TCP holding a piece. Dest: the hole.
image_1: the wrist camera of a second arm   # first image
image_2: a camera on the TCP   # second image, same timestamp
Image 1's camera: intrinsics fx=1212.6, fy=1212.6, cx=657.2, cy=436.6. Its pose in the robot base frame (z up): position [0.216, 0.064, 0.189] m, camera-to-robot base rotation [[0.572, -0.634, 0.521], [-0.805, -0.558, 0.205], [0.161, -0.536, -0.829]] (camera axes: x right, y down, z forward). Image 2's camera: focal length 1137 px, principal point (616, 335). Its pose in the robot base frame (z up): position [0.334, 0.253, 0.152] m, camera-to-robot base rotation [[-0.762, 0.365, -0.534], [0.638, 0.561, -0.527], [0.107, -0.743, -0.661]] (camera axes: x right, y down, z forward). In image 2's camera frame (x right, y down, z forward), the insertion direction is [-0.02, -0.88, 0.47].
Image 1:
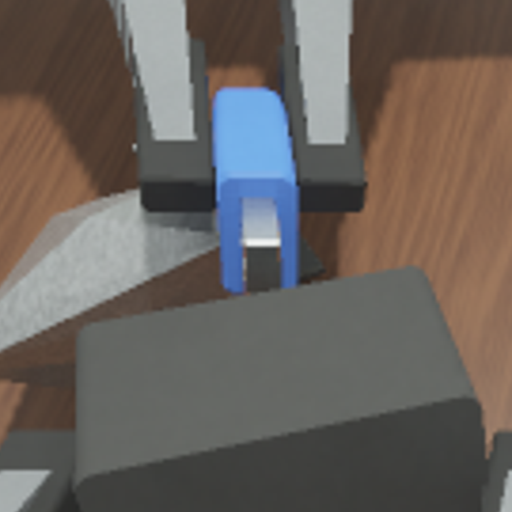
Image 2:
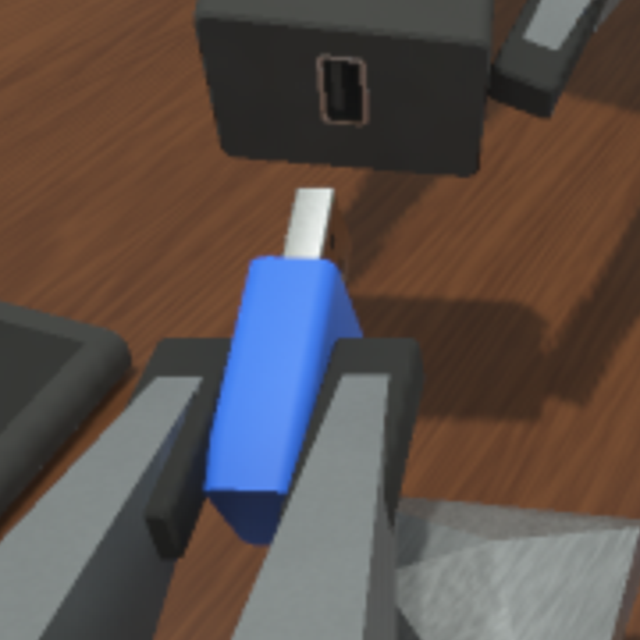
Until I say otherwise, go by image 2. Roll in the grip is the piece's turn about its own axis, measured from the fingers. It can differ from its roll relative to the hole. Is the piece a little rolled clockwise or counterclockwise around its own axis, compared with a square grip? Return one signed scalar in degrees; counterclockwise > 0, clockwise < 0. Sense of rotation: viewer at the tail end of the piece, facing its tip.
-1
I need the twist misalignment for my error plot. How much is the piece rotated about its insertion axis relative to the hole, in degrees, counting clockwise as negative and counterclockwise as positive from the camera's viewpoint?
9°
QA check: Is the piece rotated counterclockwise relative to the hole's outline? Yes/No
Yes
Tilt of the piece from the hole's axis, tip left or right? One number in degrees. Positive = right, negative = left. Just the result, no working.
3
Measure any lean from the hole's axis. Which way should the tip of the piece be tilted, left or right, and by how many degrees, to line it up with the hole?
Left, 3 degrees
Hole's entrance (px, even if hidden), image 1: (282, 380)
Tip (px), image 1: (263, 284)
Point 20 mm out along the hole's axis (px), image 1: (264, 292)
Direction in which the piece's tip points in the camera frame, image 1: [0.29, 0.62, -0.73]
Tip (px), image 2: (326, 216)
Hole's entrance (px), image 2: (343, 91)
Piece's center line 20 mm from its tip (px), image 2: (298, 356)
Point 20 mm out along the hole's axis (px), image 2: (328, 215)
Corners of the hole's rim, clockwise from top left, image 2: (321, 58), (360, 62), (363, 122), (326, 119)
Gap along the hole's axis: 20.6 mm
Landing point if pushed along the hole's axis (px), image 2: (341, 87)
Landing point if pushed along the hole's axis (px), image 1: (283, 375)
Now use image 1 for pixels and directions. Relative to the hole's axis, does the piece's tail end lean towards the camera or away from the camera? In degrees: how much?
1 degree towards
